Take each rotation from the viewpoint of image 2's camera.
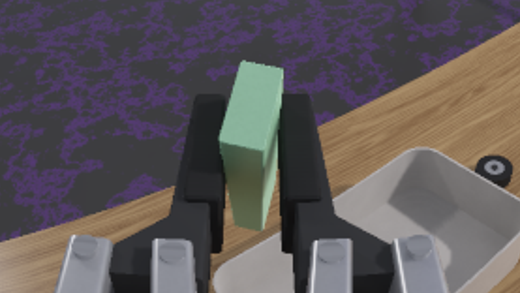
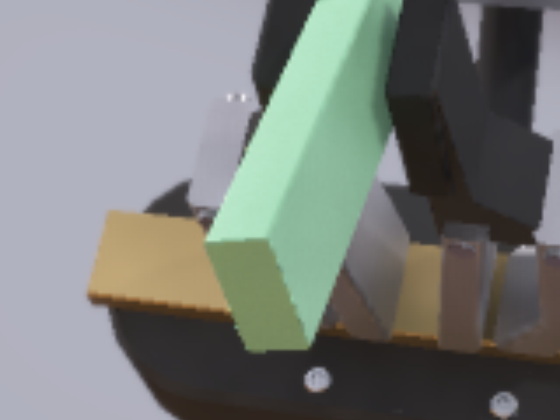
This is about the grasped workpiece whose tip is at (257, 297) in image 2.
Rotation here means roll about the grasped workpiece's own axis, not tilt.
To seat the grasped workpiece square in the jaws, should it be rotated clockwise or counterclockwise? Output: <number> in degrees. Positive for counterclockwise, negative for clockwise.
-13.4
